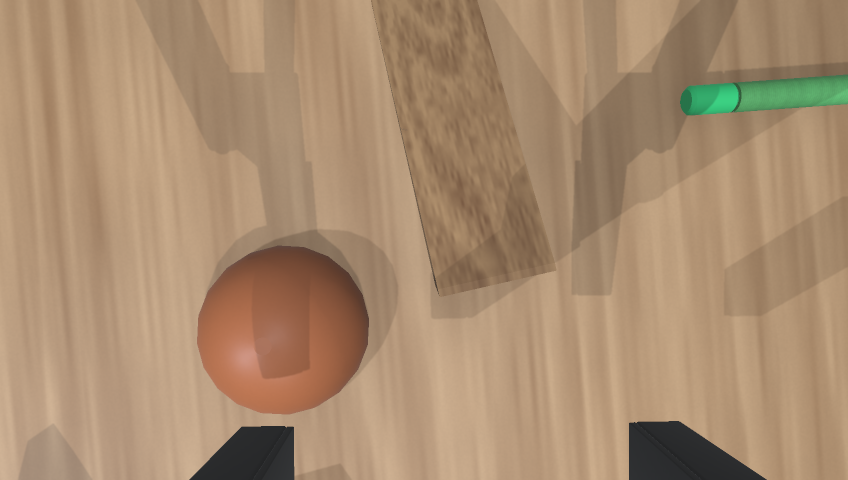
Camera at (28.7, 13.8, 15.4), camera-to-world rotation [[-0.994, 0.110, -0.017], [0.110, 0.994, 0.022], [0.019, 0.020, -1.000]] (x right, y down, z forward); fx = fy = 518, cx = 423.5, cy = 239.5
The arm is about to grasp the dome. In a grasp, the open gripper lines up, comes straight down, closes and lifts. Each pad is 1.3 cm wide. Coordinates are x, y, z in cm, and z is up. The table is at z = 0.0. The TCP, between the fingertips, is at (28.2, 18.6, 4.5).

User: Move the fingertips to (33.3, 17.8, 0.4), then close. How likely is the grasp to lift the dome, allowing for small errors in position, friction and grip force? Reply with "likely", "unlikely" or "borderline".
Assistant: borderline

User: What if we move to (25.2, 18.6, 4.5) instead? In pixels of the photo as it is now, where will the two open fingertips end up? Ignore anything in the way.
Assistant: (434, 440) and (765, 436)
